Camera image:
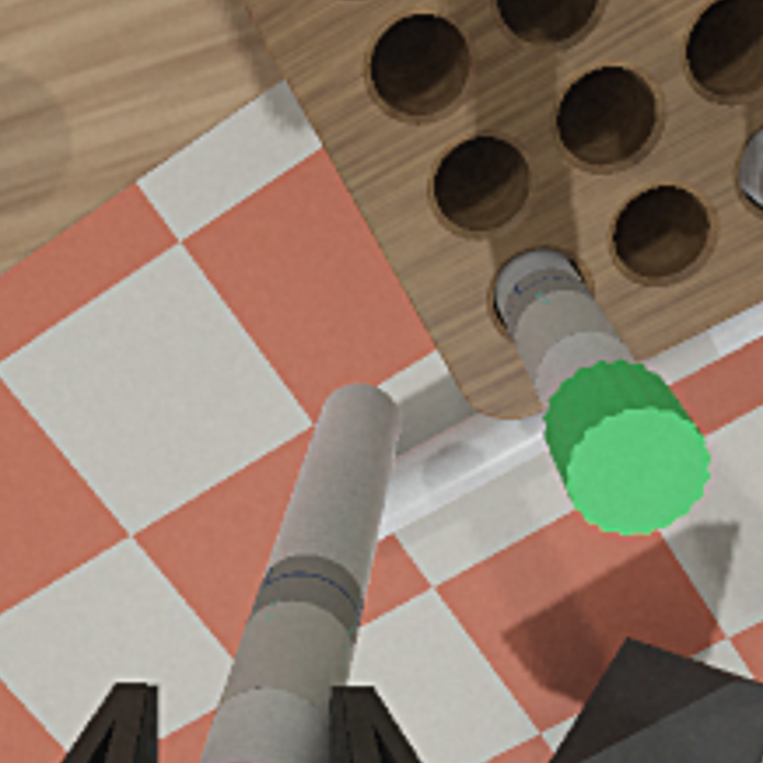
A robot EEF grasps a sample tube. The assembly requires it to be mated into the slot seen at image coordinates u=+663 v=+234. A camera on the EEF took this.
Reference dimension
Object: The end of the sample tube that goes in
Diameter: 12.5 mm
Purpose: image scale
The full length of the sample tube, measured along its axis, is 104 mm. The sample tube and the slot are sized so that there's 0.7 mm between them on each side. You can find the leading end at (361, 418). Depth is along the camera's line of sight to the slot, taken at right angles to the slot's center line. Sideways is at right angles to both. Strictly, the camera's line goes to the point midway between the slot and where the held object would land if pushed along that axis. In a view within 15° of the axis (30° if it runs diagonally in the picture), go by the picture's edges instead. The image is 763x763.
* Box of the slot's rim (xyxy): [614, 188, 712, 279]
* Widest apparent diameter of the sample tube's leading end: 73 px
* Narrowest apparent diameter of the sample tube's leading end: 65 px
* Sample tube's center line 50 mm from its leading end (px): (312, 593)
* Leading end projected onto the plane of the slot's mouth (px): (360, 412)
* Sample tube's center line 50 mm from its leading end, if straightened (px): (384, 592)
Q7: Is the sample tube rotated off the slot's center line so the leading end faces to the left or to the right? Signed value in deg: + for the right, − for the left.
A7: 9
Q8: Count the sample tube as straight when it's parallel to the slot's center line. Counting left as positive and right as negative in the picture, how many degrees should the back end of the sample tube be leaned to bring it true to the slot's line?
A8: -9°
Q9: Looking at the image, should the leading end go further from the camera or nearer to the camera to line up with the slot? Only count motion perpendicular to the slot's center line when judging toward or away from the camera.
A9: Nearer
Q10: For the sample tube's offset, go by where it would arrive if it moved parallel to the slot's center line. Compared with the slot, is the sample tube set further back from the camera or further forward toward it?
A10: Further back
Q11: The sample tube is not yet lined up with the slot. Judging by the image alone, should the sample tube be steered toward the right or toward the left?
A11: Toward the right
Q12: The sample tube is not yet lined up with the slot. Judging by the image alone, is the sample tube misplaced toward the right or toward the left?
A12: Toward the left
